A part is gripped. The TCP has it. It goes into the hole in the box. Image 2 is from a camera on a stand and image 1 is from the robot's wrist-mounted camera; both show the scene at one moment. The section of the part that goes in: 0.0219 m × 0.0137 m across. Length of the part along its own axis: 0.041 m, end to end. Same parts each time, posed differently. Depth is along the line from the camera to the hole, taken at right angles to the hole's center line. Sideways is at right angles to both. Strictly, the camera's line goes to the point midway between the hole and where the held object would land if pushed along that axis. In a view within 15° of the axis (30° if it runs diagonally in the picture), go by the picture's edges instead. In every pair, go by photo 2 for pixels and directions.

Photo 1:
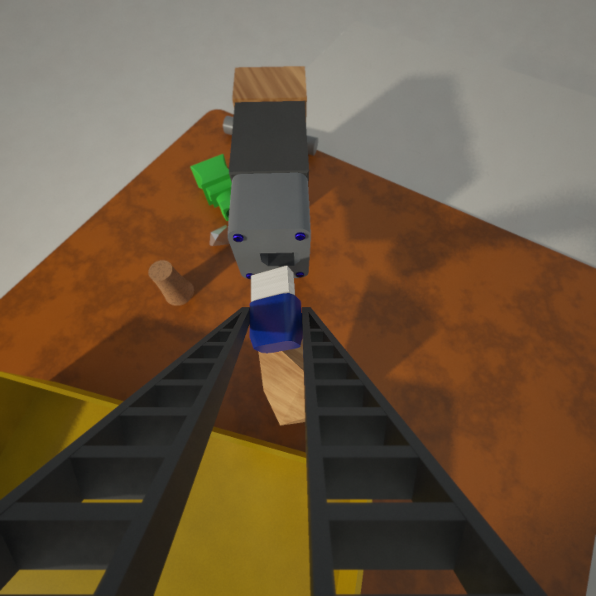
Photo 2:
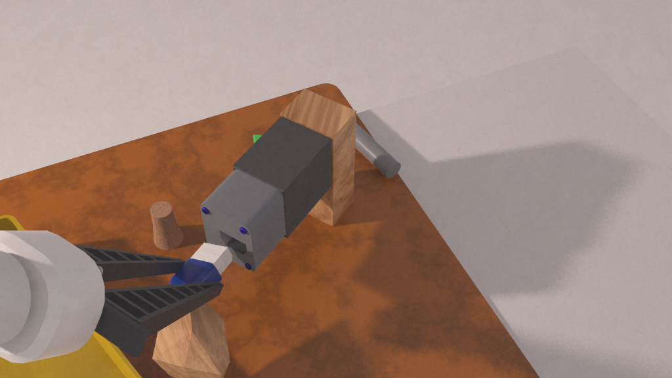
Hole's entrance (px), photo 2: [233, 243]
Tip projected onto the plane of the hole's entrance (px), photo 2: [229, 241]

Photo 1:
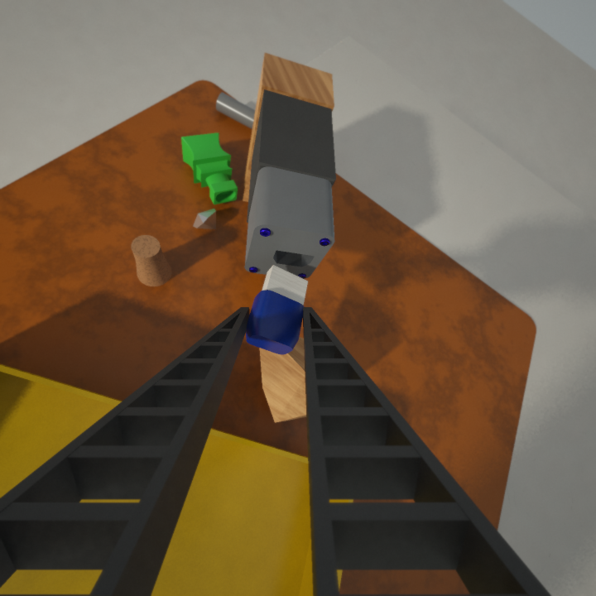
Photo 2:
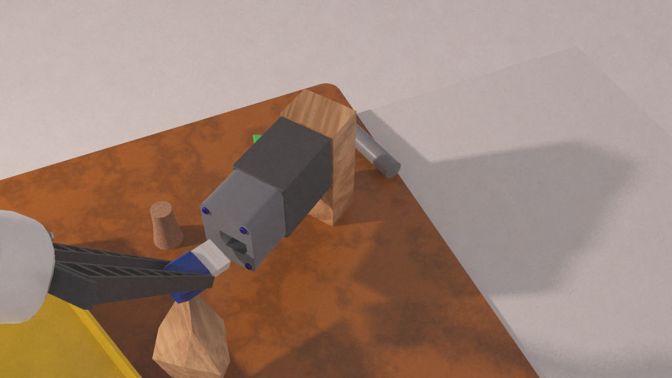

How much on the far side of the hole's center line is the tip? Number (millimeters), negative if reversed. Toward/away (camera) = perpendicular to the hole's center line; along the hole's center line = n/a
3.5
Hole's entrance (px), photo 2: [233, 243]
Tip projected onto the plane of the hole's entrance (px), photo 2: [230, 243]

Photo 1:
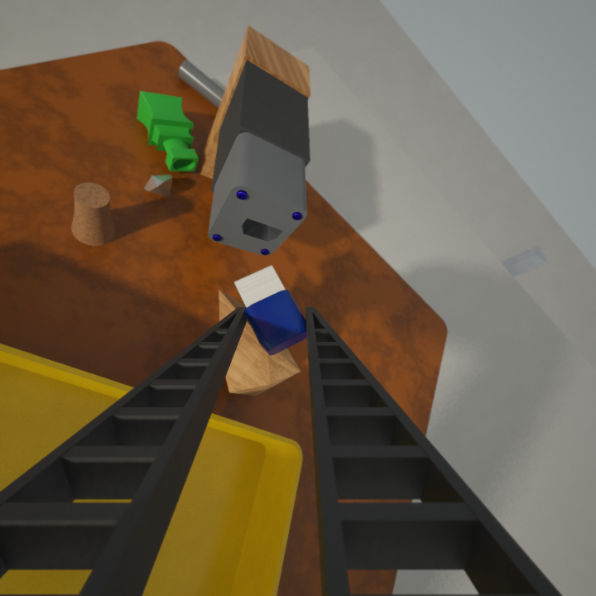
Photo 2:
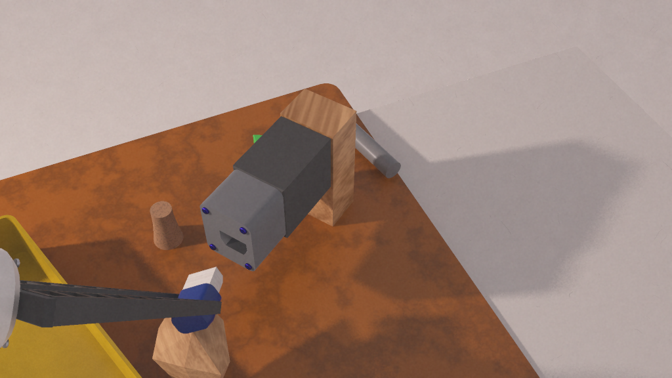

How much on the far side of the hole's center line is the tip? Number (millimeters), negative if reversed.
4.3
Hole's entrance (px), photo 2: [233, 243]
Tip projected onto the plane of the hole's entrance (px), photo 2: [234, 248]

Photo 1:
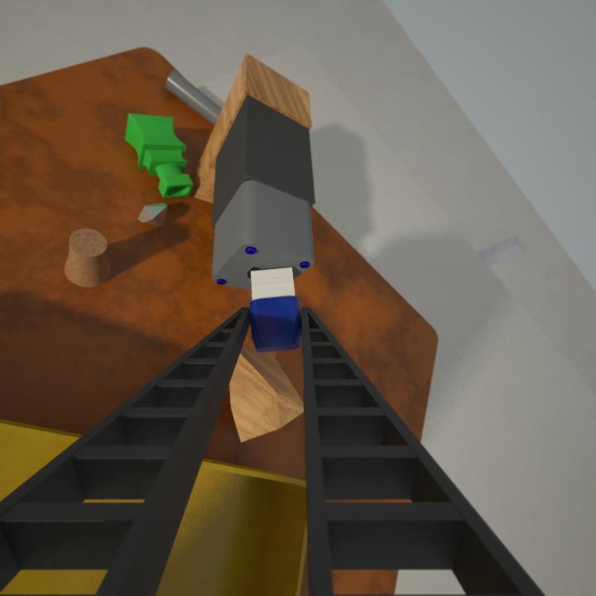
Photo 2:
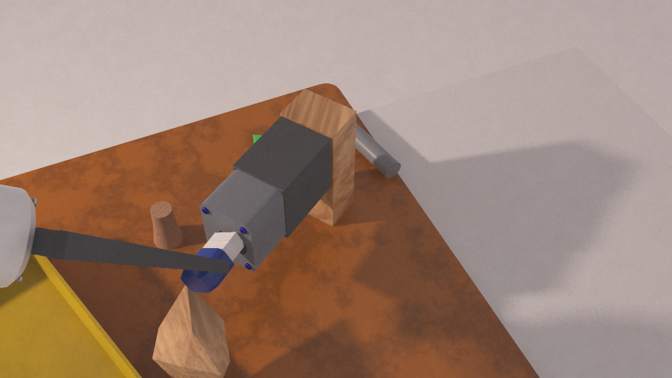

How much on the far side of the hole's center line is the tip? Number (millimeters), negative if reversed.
-6.3
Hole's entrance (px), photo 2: [233, 243]
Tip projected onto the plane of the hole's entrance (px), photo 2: [232, 237]
